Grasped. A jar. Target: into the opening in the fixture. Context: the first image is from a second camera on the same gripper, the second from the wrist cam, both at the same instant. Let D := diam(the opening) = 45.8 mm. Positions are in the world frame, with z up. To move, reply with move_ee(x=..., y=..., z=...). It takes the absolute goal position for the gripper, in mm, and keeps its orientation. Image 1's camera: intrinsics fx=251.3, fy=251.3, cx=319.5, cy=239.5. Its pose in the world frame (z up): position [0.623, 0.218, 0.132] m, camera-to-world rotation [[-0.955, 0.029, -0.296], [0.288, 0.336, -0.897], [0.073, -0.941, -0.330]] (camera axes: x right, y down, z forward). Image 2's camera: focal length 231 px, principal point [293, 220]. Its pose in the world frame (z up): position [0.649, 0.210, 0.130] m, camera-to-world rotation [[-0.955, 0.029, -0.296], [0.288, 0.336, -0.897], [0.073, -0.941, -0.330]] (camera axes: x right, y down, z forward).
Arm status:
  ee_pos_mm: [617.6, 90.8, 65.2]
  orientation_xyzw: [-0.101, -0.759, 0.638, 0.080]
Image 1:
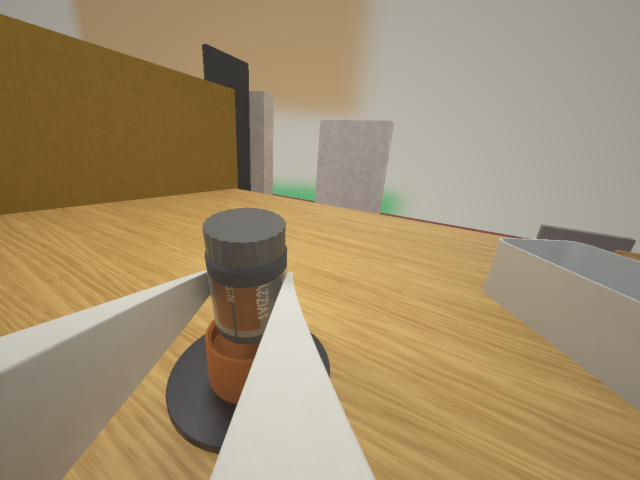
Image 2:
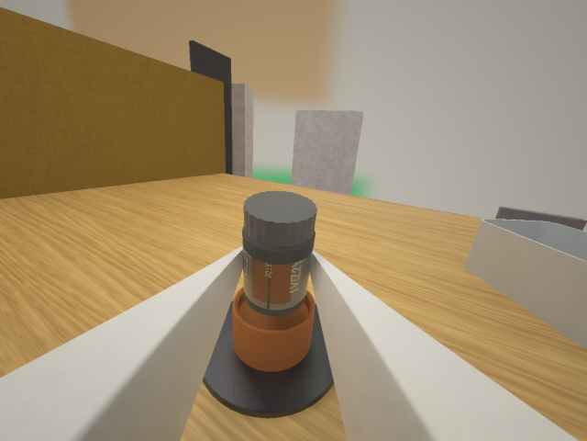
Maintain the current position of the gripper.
move_ee(x=617.6, y=90.8, z=65.2)
